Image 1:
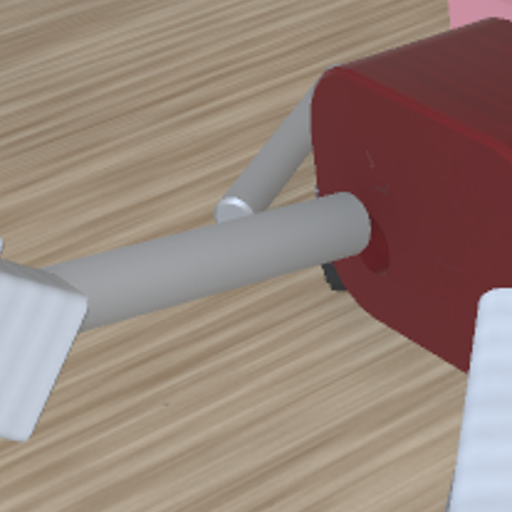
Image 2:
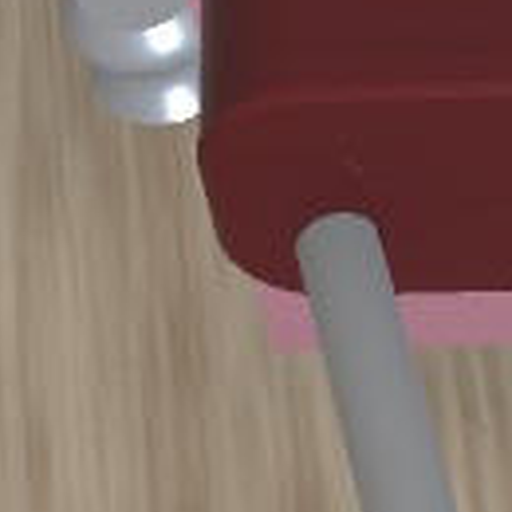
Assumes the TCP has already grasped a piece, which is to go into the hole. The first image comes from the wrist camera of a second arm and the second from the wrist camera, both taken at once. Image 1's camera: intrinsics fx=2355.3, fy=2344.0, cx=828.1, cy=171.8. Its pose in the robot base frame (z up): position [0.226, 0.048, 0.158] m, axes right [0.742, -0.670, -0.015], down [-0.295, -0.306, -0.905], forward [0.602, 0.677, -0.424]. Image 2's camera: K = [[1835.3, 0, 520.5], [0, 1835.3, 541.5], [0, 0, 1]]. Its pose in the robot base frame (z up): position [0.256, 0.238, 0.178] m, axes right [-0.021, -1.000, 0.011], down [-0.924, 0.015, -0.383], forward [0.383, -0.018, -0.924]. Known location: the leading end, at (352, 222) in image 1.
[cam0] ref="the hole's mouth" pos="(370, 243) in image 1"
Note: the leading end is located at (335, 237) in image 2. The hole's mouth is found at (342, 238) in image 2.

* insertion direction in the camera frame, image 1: [0.73, -0.30, 0.62]
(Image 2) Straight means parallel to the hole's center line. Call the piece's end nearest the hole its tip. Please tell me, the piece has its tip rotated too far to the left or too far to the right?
Too far to the left.
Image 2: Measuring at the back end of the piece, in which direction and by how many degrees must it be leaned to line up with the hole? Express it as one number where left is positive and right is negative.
+11°
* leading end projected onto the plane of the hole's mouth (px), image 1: (366, 216)
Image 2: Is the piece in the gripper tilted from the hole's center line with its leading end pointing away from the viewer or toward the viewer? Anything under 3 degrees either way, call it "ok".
away
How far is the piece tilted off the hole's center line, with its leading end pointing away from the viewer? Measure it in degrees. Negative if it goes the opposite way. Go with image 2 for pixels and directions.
12
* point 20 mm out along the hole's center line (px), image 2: (344, 453)
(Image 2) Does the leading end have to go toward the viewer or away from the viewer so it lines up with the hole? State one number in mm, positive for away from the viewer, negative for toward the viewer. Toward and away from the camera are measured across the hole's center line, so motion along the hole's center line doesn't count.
3.1
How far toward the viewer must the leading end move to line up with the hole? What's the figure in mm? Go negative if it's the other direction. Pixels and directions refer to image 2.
-3.1
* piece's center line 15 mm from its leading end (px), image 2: (372, 375)
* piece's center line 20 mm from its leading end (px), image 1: (206, 261)
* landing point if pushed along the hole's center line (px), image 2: (335, 218)
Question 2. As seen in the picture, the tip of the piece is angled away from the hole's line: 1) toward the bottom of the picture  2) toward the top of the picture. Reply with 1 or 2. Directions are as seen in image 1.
1
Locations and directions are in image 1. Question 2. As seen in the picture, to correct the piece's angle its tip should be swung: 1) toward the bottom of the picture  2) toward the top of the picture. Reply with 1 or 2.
2
